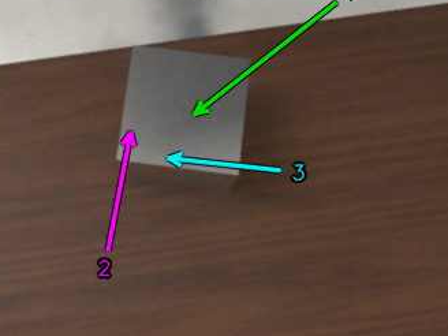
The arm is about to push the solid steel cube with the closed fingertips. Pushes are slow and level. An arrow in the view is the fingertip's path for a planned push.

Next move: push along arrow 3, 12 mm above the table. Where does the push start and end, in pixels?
From (279, 170) to (169, 158)

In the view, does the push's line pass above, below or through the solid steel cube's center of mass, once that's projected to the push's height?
Below it

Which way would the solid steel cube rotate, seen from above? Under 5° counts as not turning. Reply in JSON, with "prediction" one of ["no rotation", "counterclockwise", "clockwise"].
{"prediction": "clockwise"}
